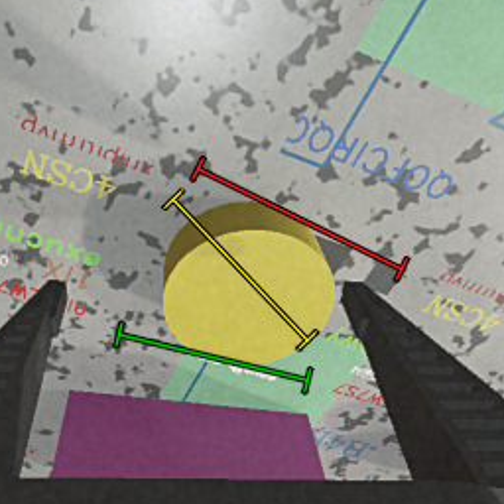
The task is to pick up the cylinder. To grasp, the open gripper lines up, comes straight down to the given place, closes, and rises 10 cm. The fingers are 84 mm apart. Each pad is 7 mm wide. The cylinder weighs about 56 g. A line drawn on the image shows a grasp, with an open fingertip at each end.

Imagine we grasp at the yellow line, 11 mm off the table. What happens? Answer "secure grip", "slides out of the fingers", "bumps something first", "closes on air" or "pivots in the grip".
secure grip
